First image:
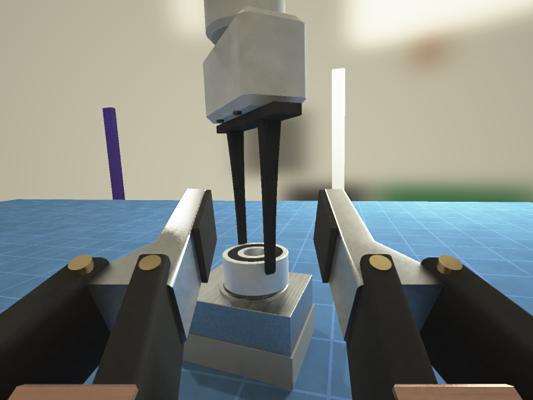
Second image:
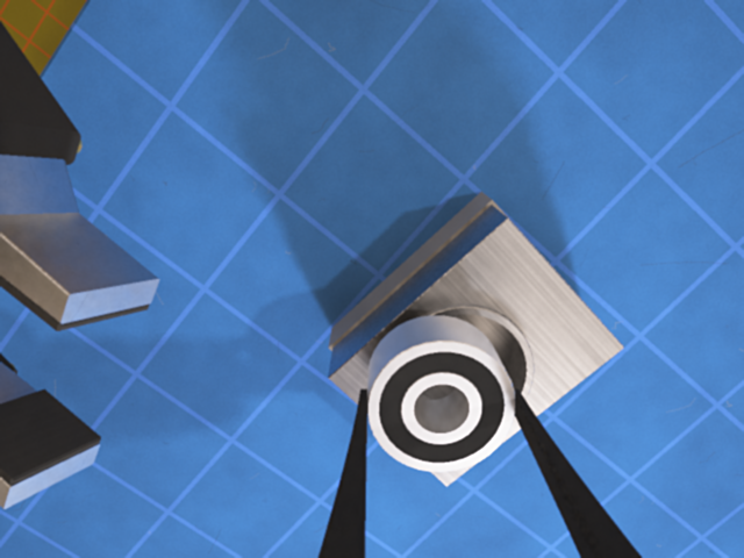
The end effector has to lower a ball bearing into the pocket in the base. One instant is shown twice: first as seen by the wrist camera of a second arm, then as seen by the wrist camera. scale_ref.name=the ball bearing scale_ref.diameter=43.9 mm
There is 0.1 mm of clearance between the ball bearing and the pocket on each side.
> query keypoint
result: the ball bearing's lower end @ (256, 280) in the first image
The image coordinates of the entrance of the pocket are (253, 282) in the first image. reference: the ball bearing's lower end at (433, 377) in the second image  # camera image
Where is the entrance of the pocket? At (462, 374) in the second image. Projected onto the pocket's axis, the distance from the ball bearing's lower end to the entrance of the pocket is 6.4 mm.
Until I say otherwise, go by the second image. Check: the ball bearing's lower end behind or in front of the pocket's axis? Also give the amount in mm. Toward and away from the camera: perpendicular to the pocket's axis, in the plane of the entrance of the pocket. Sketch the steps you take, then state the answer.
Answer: The second image: leading end at (433, 377), pocket at (462, 374)
The first image: leading end at (256, 280), pocket at (253, 282)
Let g be the gap along the axis, d the offset away from the second image's camera, and s the offset to the right in the second image
s ≈ -9.4 mm
In the second image it looks -1.9 mm out along the axis: 0.48 g + 0.88 d + 0.04 s = -1.9
In the first image it looks 1.4 mm out along the axis: 0.91 g + 0.26 d + 0.33 s = 1.4
Solving: g = 6.4 mm, d = -5.2 mm
Answer: in front, 5.2 mm

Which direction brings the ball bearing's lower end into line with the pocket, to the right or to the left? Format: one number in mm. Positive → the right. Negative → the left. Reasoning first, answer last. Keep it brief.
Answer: Leading end at (433, 377), pocket at (462, 374)
Gap along the axis ≈ 6.4 mm
Pushed straight in, it lands at (431, 368)
Its miss has a component of 27.7 px to the left
Scale that way ≈ 2.94 px/mm
Offset = 27.7 / 2.94 = 9.4 mm
Answer: 9.4
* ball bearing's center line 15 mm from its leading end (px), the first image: (255, 259)
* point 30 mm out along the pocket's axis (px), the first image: (252, 242)
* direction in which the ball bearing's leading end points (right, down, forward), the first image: [0.04, 0.99, 0.14]
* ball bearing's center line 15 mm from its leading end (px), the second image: (439, 400)
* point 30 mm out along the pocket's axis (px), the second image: (478, 422)
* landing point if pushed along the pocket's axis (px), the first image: (256, 289)
